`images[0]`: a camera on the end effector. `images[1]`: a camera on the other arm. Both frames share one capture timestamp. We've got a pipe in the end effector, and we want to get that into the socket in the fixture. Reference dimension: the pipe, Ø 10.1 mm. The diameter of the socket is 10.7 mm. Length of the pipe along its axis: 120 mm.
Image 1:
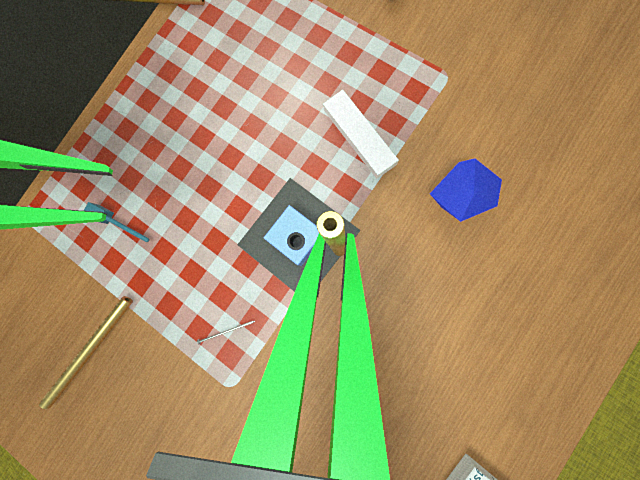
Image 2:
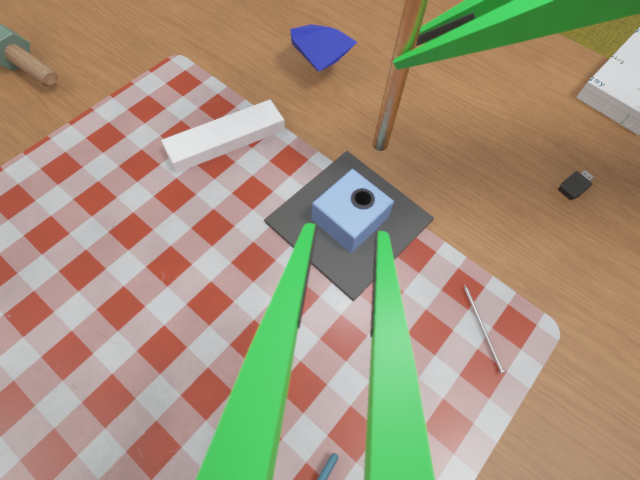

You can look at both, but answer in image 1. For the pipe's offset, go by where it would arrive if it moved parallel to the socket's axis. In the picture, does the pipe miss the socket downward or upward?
It misses downward in the picture.
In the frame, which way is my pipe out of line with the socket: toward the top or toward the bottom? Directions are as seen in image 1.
bottom
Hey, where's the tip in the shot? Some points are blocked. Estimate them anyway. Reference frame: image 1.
(339, 249)
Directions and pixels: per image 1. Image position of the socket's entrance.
(295, 241)
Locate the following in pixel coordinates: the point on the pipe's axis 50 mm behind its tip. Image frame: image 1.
(337, 243)
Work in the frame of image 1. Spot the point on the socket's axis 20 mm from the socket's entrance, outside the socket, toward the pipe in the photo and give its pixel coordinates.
(291, 238)
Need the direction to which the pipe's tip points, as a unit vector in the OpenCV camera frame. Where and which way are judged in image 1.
[0.10, 0.11, 0.99]
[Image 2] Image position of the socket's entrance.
(362, 198)
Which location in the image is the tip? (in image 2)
(380, 144)
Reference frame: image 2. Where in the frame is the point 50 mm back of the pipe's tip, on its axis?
(395, 85)
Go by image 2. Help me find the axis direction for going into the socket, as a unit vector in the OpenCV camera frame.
[-0.05, 0.46, 0.89]
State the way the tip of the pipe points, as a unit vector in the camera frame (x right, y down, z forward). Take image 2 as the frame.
[-0.05, 0.46, 0.89]
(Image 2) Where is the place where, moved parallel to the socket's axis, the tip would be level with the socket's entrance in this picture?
(378, 153)
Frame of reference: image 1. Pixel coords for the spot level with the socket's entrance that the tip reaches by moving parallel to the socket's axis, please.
(340, 250)
